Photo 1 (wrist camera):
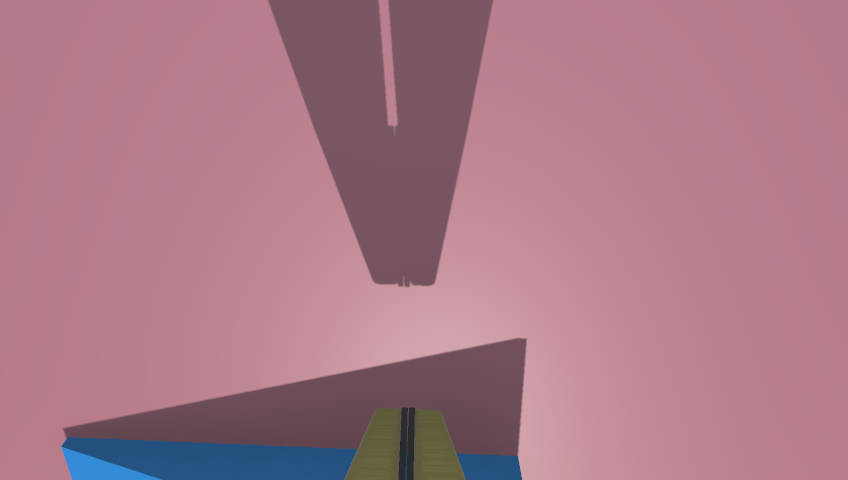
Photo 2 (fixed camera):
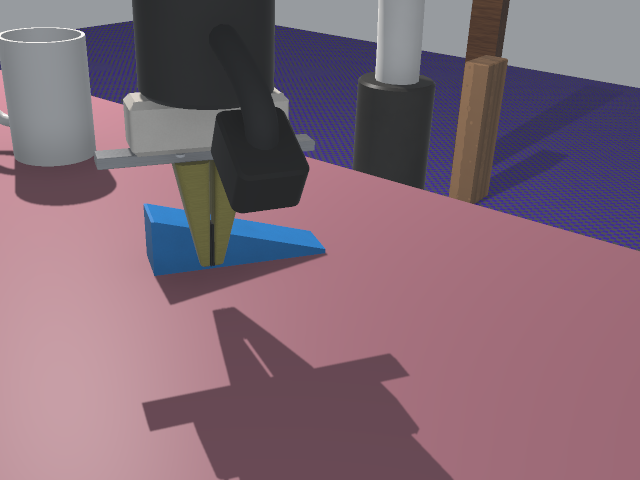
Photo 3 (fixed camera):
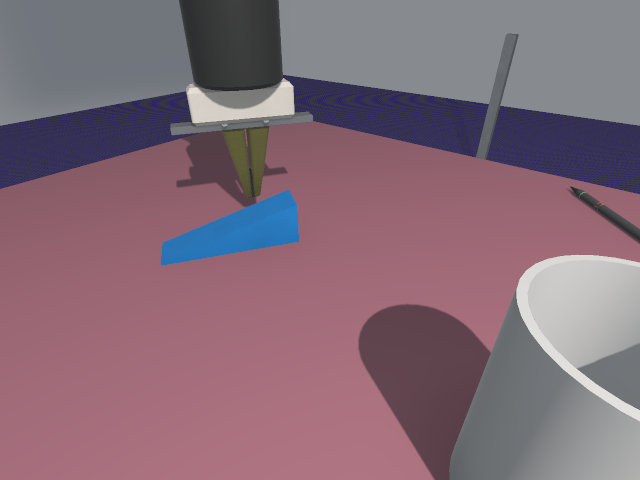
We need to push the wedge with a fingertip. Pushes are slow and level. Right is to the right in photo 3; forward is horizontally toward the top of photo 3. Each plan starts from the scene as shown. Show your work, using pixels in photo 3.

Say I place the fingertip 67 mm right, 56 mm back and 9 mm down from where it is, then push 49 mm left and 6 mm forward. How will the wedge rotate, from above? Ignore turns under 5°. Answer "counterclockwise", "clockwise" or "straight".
Center of mass: (248, 228)
Path: (324, 235) to (267, 231)
The line of the push goes through the center of mass.
The fingertip meets that side 49° from head-on, so it slides along it, and the force ends up right of the center of mass.
That turns it counterclockwise.
Answer: counterclockwise

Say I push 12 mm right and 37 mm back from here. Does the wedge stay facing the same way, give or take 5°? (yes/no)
Center of mass: (248, 228)
Path: (253, 195) to (260, 214)
Looking along the push, its line passes 12 mm left of the center of mass.
Pushing on the left turns it clockwise.
Answer: no

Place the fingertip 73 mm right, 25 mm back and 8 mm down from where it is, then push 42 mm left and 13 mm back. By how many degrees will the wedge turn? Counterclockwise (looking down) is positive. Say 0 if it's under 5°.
Center of mass: (248, 228)
Path: (330, 215) to (282, 223)
The line of the push goes through the center of mass.
That leaves almost no lever to turn it.
Answer: 0
